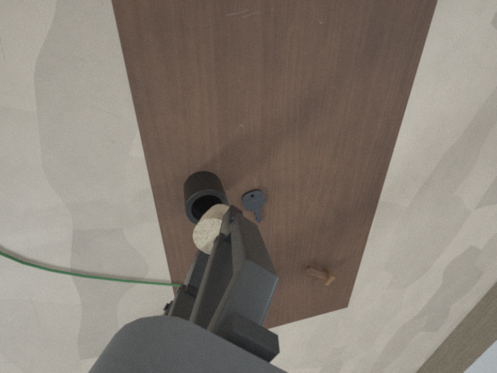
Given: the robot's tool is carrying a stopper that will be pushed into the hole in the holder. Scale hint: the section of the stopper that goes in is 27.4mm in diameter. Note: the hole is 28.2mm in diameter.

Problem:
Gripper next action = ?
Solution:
Tilt the stopper's back end 15° right and 15° away from the camera, pivoting on its leading end. Shift the stopper 9 mm left and 2 mm toward the camera. Then slide it straight in.

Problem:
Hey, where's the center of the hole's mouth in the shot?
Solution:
(207, 208)

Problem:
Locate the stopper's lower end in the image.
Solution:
(220, 216)

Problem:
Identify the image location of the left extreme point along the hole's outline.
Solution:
(191, 213)

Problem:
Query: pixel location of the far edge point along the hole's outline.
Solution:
(210, 221)

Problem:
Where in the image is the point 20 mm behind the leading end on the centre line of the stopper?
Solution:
(216, 227)

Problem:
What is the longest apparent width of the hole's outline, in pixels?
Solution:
33

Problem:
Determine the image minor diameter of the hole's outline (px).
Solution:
27

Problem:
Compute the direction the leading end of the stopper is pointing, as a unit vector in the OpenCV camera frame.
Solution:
[0.04, -0.29, 0.95]

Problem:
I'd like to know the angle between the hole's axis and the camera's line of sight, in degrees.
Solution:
34

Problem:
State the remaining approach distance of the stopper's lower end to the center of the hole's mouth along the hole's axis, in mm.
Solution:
13 mm

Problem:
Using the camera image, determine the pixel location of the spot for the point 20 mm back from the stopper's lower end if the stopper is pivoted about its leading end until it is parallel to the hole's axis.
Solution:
(225, 231)

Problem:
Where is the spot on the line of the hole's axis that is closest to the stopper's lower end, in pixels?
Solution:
(209, 217)

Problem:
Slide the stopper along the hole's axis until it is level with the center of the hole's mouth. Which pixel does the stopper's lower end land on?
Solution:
(218, 207)
